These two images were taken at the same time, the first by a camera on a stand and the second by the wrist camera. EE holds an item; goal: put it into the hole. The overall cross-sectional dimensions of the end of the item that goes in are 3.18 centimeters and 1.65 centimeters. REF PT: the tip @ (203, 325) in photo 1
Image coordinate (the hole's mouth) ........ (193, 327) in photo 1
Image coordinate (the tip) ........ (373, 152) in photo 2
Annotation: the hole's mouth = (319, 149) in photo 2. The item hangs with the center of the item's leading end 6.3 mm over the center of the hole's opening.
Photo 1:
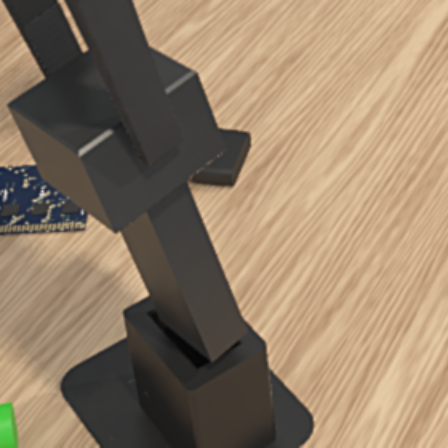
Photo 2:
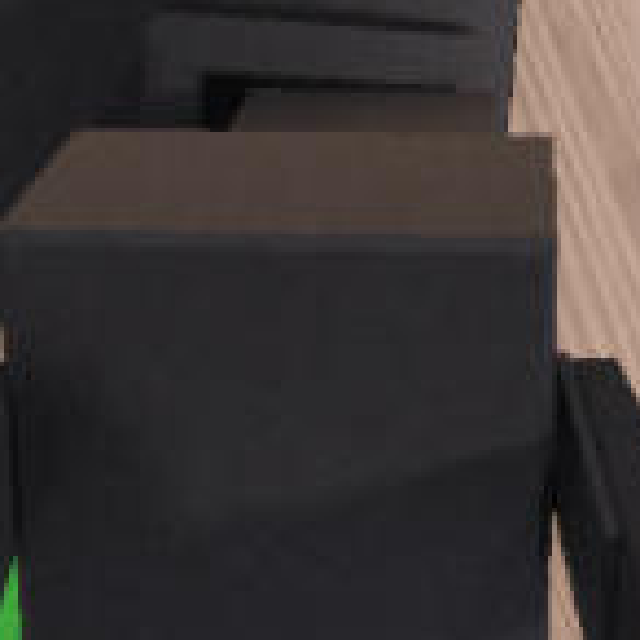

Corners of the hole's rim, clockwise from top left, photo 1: (149, 313), (190, 290), (238, 343), (197, 367)
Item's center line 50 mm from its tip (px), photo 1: (159, 224)
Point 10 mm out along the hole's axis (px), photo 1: (190, 308)
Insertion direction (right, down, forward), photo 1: [0.04, 0.85, 0.52]
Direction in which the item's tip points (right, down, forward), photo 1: [0.24, 0.82, 0.52]
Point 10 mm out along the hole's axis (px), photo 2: (321, 157)
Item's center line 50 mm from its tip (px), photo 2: (340, 271)
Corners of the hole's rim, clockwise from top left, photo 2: (202, 75), (445, 94), (434, 222), (193, 204)
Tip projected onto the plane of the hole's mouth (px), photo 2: (370, 147)
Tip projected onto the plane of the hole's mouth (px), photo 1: (205, 338)

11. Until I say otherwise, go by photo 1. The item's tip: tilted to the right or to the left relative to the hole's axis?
Right

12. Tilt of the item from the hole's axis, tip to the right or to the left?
Right

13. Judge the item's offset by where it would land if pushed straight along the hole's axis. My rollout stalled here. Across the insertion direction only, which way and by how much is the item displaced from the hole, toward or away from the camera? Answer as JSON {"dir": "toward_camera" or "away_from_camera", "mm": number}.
{"dir": "toward_camera", "mm": 5.8}

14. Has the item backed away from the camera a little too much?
No

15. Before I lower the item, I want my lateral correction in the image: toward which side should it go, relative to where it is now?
The left.

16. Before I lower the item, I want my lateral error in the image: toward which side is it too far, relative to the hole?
The right.

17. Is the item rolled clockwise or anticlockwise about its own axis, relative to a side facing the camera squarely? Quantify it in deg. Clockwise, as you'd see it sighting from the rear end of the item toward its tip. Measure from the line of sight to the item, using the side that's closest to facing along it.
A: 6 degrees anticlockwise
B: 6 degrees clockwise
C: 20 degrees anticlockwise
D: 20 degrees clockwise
C

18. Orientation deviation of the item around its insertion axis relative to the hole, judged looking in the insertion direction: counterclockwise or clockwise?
counterclockwise

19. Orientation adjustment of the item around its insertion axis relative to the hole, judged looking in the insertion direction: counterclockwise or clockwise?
clockwise
